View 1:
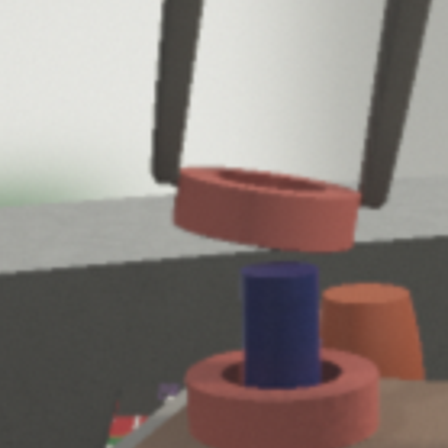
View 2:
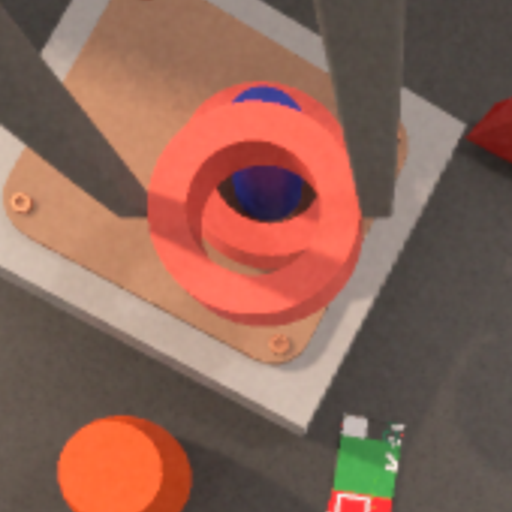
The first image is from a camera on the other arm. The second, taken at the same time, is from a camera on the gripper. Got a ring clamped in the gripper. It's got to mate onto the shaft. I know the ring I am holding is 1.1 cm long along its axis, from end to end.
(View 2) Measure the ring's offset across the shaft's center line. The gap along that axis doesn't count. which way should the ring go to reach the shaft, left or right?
right
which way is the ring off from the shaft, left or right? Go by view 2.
left
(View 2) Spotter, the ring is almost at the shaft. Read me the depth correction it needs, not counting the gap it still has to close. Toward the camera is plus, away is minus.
-21.3 mm
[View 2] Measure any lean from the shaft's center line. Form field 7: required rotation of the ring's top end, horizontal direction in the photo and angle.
Right, 9°
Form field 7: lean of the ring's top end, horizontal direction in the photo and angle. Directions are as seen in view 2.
Left, 9°
